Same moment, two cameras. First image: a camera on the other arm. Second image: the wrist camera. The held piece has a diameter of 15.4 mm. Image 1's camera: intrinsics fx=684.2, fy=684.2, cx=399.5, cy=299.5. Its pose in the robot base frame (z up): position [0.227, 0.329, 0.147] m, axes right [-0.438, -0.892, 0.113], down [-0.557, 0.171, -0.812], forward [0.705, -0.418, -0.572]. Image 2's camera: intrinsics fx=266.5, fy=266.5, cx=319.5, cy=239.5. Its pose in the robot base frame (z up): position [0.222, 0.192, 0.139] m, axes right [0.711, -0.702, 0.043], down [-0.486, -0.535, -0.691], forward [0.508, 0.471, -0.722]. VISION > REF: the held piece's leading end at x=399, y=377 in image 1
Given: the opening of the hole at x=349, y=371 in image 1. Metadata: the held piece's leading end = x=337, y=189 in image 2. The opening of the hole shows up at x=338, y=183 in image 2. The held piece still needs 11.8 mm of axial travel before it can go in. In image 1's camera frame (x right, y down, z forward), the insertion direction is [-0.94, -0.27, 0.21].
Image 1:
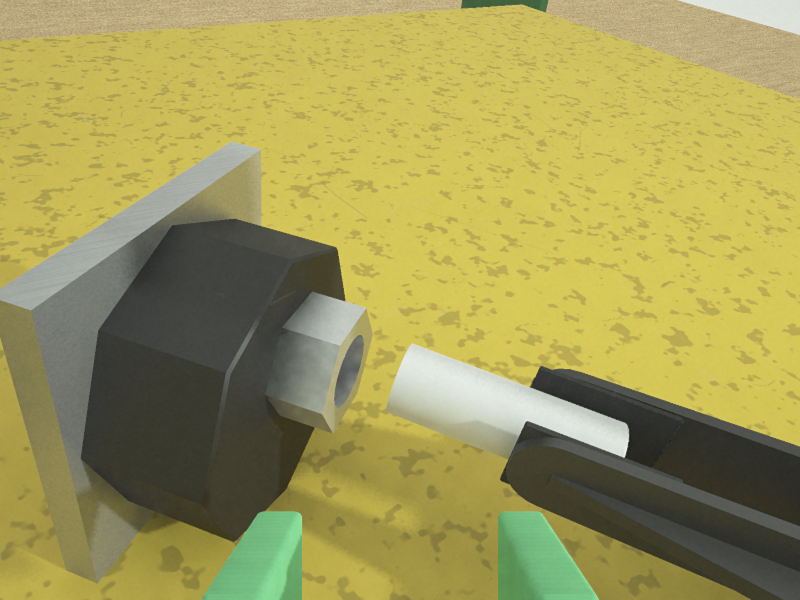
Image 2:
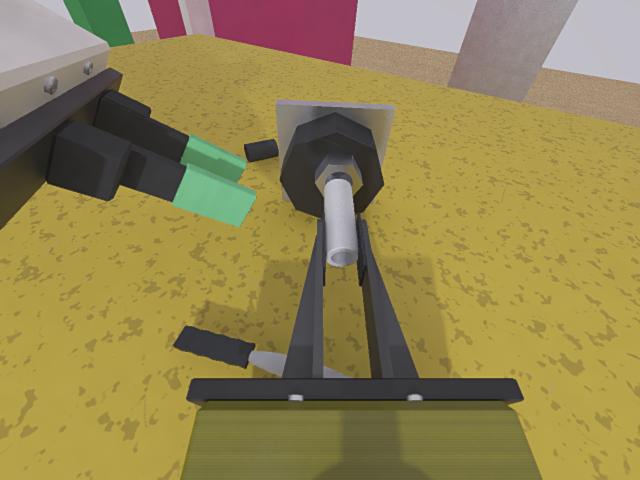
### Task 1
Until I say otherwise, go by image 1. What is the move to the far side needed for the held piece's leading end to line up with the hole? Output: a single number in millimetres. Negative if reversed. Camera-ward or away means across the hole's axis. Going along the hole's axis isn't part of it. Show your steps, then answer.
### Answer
Image 1: tip at x=399, y=377, hole at x=349, y=371
Image 2: tip at x=337, y=189, hole at x=338, y=183
Let g be the gap along the axis, d the offset away from image 1's camera, and s the offset downward in image 1
s ≈ -2.0 mm
In image 1 it looks 10.5 mm out along the axis: 0.97 g + 0.24 d = 10.5
In image 2 it looks -0.8 mm across the axis (right is positive): 0.63 d - 0.78 s = -0.8
Solving: g = 11.8 mm, d = -3.7 mm
Final answer: 3.7
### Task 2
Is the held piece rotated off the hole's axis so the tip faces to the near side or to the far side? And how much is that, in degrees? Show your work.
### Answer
If it were straight, the held piece would be seen about 80° from end-on
It's seen about 84° from end-on
Its tail end leans 84 - 80 = 4° to the far side, so its tip points to the near side
Final answer: near side, 4°
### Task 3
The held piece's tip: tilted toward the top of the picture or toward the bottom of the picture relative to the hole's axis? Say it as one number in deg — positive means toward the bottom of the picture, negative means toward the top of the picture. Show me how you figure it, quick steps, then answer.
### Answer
Tip at x=399, y=377
20 mm back along its center line: x=489, y=411
If it were straight, that would be at x=491, y=406
The difference has a component of 5.5 px toward the bottom of the picture
At about 4.87 px/mm, that's 5.5 / 4.87 = 1.1 mm
Its tail end leans asin(1.1 / 20) = 3° that way, so its tip points toward the top of the picture
Final answer: -3
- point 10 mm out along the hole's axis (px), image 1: x=392, y=384
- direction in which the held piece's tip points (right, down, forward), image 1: [-0.93, -0.34, 0.14]
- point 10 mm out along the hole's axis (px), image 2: x=339, y=193
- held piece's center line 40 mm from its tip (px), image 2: x=341, y=246
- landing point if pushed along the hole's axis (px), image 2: x=337, y=178
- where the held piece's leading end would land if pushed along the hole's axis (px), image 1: x=348, y=361
